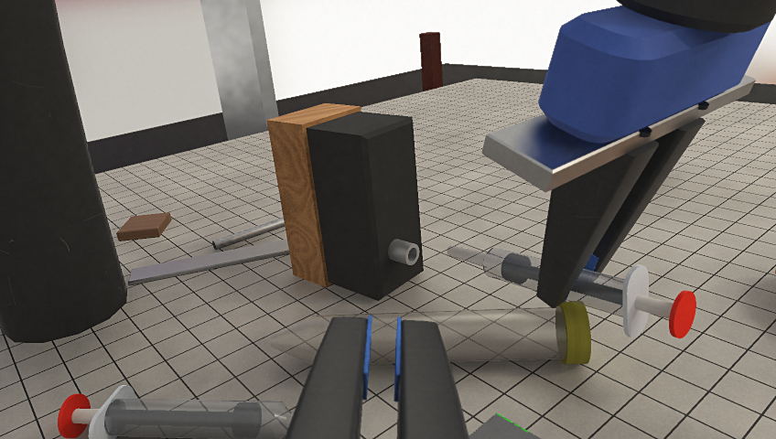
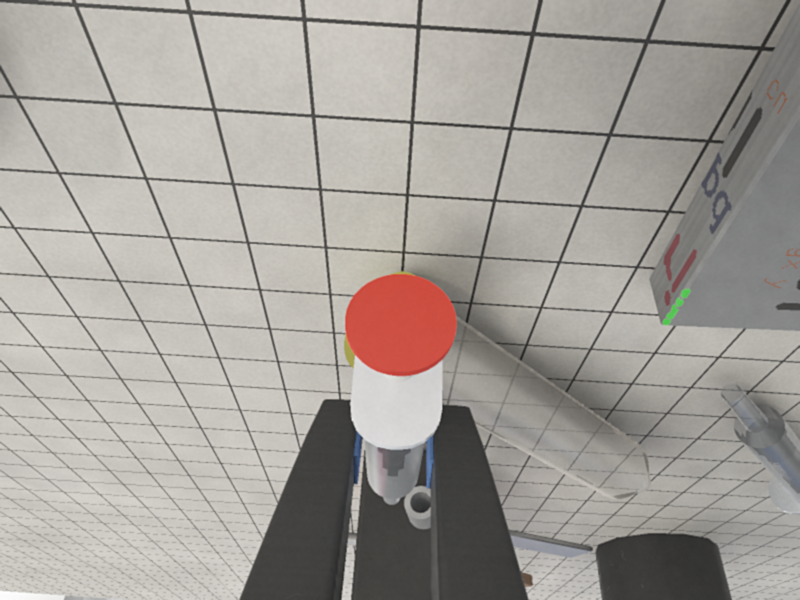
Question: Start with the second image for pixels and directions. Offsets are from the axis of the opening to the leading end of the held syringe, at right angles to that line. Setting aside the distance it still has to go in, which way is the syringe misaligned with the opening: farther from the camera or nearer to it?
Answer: Nearer
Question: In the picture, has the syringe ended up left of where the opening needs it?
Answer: Yes
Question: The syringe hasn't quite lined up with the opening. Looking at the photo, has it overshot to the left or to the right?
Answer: It has overshot to the left.
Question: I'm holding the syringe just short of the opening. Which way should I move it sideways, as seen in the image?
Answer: Right.
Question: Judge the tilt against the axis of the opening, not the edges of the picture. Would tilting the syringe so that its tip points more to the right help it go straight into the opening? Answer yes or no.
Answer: yes
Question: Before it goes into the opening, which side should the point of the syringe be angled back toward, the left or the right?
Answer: It should be angled back toward the right.
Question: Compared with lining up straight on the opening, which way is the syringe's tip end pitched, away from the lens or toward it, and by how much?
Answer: Away from the lens, 8°
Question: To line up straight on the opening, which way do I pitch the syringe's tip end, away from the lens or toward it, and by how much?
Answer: Toward the lens, 8°
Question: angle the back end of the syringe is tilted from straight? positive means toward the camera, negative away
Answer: +8°
